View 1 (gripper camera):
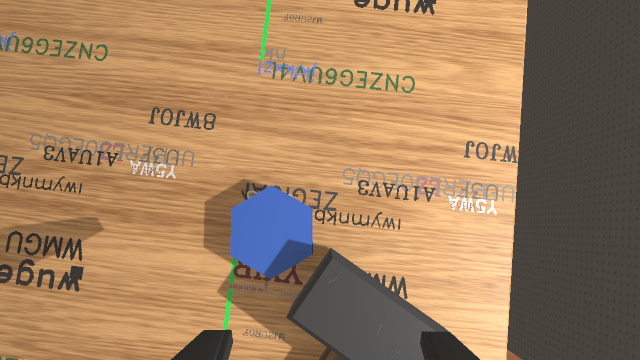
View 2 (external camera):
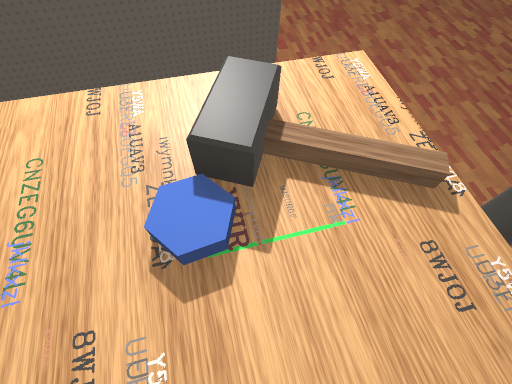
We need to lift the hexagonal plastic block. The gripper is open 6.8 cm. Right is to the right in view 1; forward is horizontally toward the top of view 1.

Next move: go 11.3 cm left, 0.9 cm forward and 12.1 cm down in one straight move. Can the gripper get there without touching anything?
Yes.
